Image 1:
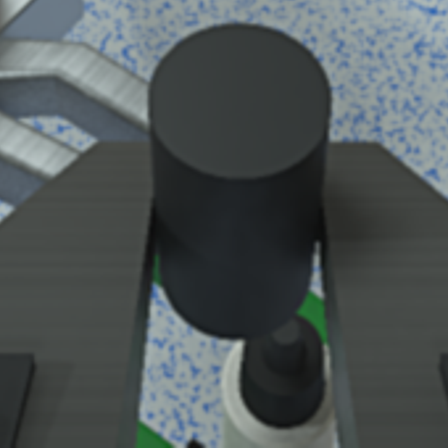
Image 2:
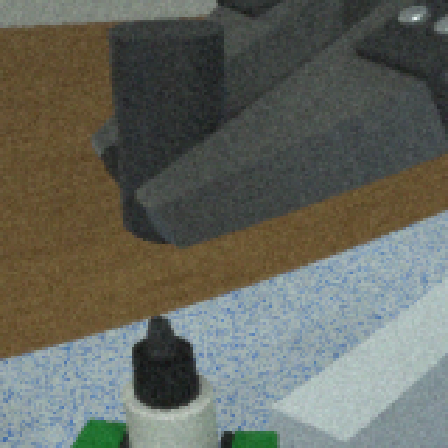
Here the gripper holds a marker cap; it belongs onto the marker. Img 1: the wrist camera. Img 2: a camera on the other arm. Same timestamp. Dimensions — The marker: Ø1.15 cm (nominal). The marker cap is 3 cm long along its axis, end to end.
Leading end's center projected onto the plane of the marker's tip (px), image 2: [188, 335]
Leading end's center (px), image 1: [236, 264]

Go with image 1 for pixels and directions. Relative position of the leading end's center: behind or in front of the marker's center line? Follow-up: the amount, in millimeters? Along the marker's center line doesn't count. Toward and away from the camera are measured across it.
3.0 mm in front

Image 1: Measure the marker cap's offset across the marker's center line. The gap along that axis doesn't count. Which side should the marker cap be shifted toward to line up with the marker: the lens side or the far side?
the far side
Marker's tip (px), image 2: [159, 321]

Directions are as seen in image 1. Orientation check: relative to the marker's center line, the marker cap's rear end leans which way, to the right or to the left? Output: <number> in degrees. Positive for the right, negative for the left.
1
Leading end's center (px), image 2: [177, 221]
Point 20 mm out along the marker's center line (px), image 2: [148, 214]
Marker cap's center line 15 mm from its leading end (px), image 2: [171, 128]

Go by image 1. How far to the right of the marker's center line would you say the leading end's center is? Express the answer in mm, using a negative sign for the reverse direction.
-5.8

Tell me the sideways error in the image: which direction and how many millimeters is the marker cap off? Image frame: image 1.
Left, 5.8 mm
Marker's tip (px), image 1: [285, 329]
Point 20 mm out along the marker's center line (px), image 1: [290, 244]
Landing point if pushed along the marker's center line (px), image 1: [236, 352]

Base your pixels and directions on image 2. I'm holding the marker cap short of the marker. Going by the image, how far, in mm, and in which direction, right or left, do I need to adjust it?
4.4 mm, left

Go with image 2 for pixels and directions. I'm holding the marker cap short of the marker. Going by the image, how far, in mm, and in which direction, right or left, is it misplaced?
4.4 mm, right
